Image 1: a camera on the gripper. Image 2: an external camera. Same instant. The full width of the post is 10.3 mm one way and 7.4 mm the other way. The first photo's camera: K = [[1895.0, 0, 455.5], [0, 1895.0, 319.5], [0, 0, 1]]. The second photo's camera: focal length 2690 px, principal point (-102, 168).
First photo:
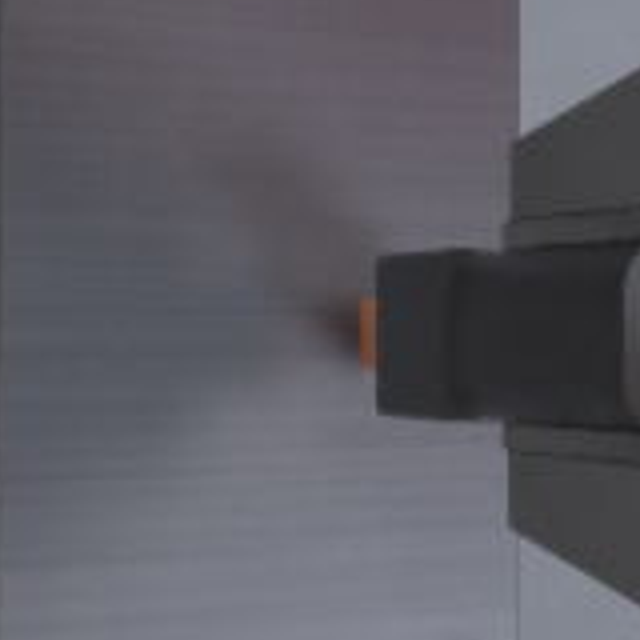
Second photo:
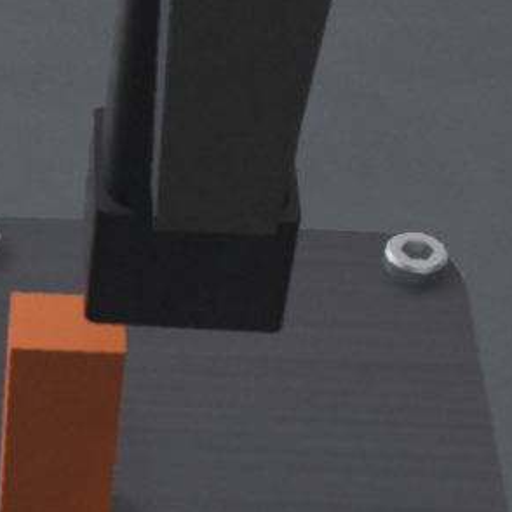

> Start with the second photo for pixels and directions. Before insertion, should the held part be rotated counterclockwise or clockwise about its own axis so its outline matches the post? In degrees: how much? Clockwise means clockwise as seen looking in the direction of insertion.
0°
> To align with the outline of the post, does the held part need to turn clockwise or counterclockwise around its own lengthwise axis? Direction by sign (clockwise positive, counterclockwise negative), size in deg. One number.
0
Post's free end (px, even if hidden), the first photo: (519, 335)
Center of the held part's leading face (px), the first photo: (460, 335)
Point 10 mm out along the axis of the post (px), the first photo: (573, 336)
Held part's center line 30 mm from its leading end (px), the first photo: (638, 336)
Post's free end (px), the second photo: (67, 322)
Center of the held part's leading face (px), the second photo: (179, 275)
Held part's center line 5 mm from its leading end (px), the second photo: (185, 233)
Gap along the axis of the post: 0.61 cm
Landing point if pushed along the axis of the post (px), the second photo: (174, 326)
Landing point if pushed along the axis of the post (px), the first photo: (430, 335)
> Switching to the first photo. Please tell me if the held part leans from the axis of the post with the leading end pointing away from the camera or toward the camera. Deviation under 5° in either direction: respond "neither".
neither
